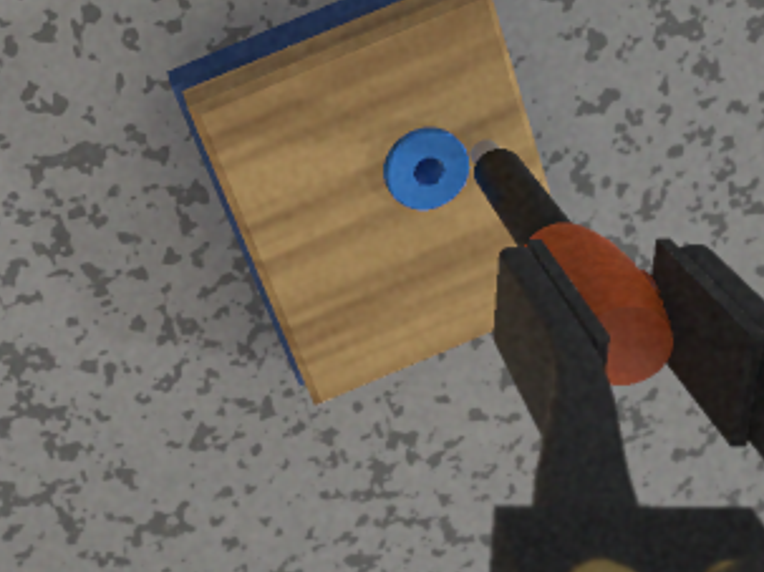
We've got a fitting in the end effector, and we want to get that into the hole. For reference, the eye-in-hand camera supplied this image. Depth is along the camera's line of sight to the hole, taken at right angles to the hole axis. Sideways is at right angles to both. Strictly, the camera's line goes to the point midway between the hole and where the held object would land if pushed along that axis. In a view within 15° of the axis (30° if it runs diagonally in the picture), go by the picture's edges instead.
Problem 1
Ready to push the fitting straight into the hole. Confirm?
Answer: No. Swing the fitting's tail end 6 degrees up in the image and 6 degrees away from the camera, pivoting on its leading end. Move the fitting 9.0 mm down in the image and 3.7 mm toward the camera. Then slide it straight in.
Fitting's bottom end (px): (485, 152)
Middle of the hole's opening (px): (428, 171)
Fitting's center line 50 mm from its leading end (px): (614, 331)
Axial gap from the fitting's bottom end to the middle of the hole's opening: 1.7 mm
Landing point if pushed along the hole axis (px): (480, 148)
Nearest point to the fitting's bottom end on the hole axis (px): (432, 175)
